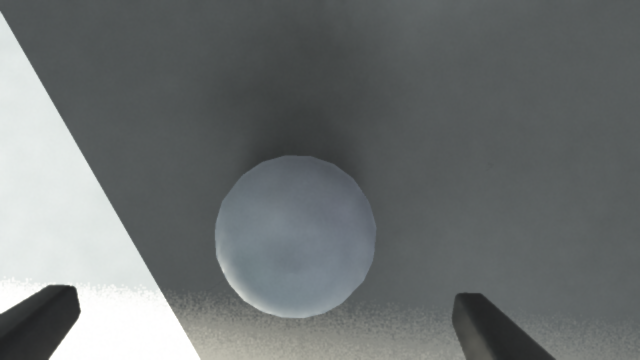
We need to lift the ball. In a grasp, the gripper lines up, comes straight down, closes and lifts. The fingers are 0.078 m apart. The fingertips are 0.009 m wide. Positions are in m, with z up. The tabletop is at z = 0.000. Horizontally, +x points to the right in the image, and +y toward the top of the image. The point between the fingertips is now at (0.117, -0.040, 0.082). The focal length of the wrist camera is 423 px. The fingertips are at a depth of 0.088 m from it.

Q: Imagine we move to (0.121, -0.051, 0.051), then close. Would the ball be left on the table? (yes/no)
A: yes

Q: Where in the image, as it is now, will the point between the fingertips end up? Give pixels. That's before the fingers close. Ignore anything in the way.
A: (297, 269)

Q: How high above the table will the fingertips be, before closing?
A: 0.051 m

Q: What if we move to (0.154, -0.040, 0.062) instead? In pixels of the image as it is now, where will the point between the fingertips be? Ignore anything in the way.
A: (424, 254)

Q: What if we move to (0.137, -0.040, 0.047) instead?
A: (353, 228)
